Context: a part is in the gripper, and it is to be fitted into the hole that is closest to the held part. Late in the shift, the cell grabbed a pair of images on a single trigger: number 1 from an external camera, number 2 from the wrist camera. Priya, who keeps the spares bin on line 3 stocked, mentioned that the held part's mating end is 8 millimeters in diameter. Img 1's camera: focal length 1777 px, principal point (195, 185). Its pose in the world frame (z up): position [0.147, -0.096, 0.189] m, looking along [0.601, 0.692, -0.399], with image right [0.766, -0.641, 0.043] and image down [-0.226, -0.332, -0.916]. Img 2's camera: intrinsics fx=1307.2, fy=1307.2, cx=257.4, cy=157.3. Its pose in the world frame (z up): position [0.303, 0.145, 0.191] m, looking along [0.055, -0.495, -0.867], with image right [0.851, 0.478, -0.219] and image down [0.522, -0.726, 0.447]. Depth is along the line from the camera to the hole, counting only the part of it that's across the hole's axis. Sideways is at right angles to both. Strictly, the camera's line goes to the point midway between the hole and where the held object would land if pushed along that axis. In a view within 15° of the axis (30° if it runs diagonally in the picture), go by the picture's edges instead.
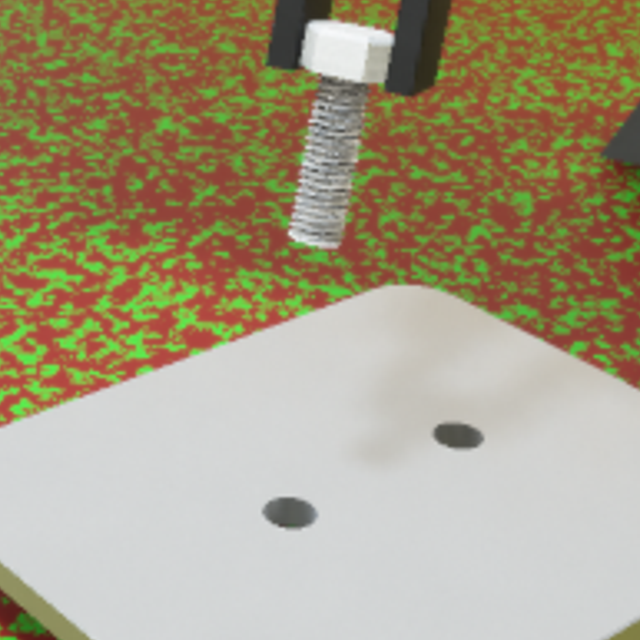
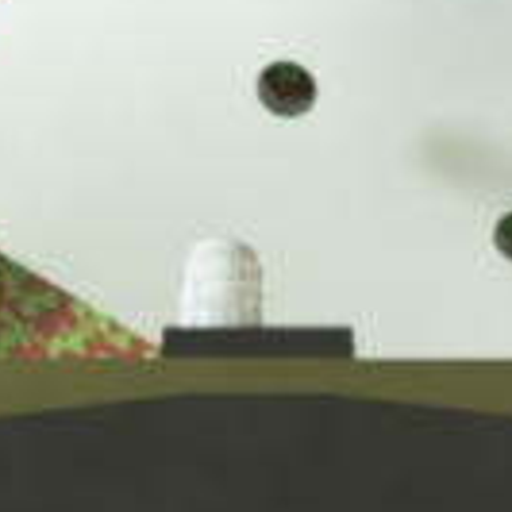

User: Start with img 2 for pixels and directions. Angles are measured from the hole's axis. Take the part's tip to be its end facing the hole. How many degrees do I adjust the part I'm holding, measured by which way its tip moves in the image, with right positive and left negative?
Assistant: 13°
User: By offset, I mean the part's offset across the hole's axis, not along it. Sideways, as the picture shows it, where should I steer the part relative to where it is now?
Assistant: Further left
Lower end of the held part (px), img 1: (315, 239)
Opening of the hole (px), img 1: (290, 512)
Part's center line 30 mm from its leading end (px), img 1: (353, 36)
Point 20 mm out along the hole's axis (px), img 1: (298, 399)
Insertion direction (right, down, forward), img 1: [-0.04, 0.92, 0.40]
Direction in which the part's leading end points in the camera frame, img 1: [-0.16, 0.96, 0.22]
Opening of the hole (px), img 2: (286, 89)
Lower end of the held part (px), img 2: (224, 266)
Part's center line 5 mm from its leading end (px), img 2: (223, 295)
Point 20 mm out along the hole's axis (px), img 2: (253, 156)
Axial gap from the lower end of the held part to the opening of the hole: 45.3 mm
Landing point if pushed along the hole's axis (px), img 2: (305, 90)
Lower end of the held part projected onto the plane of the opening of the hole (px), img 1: (294, 503)
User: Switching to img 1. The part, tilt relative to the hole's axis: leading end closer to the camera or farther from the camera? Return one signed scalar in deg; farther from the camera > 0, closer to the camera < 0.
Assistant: -11
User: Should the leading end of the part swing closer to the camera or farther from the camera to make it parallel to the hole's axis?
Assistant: Farther
